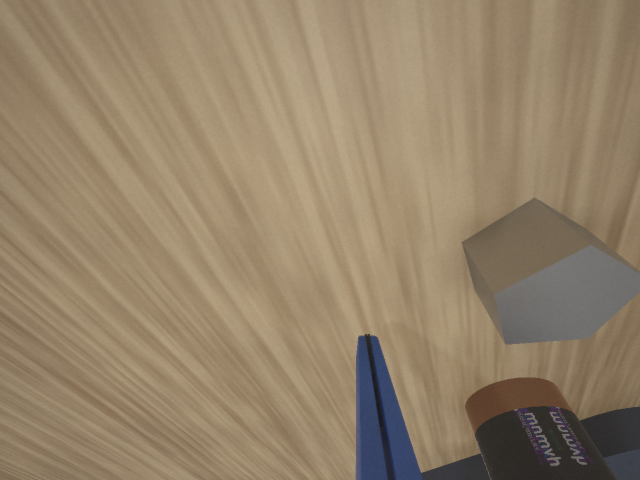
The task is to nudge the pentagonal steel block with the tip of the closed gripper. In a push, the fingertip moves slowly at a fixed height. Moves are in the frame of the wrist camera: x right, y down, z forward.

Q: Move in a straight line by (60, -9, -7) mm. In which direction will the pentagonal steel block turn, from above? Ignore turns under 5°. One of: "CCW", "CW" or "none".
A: CCW

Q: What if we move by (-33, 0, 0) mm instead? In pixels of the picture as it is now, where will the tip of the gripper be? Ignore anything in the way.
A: (276, 342)

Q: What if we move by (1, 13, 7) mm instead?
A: (367, 369)

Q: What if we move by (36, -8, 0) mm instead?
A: (463, 320)

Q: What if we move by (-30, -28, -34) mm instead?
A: (271, 277)

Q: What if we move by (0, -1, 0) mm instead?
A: (366, 339)
